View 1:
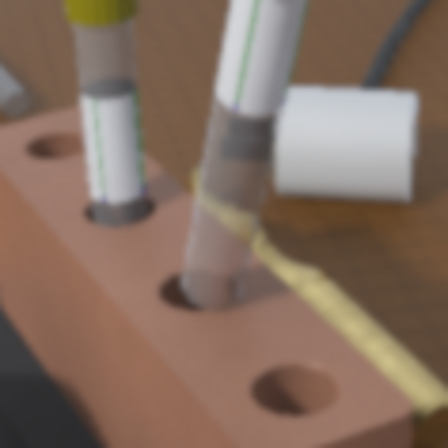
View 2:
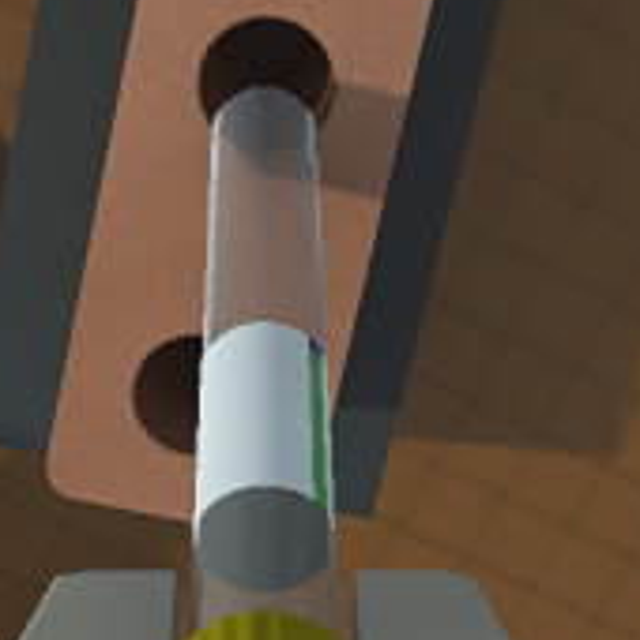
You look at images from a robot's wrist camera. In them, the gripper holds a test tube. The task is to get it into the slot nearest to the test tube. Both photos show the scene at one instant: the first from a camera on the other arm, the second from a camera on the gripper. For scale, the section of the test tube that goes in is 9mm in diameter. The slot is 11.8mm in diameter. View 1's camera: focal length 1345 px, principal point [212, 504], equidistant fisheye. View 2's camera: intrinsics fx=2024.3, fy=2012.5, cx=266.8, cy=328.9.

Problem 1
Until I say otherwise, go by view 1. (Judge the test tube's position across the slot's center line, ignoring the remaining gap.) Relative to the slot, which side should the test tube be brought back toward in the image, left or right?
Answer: Left

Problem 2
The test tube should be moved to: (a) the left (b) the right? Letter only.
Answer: a

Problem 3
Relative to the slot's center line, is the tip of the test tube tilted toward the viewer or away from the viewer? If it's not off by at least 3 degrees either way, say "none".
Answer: away

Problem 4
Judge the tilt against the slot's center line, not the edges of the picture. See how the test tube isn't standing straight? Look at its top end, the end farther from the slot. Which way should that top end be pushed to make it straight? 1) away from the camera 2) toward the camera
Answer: 1

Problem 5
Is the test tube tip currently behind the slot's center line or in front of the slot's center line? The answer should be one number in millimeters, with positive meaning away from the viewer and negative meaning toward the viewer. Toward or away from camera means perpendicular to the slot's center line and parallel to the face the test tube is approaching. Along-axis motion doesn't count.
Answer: -3.0

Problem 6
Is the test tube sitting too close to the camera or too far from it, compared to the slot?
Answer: Too close

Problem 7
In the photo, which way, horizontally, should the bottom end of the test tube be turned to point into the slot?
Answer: Right

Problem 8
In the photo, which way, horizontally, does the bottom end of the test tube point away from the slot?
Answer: Left
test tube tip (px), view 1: [211, 290]
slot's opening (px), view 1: [198, 288]
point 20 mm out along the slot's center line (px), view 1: [191, 170]
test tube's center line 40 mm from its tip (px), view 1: [255, 73]
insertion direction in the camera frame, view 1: [0.04, 0.75, 0.66]
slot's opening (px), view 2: [267, 85]
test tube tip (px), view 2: [264, 128]
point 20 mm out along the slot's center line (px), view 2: [267, 133]
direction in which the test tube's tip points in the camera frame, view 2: [0.00, -0.57, 0.82]
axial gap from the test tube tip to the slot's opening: 1.3 mm
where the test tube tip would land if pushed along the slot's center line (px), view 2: [264, 125]
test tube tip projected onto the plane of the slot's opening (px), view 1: [211, 298]
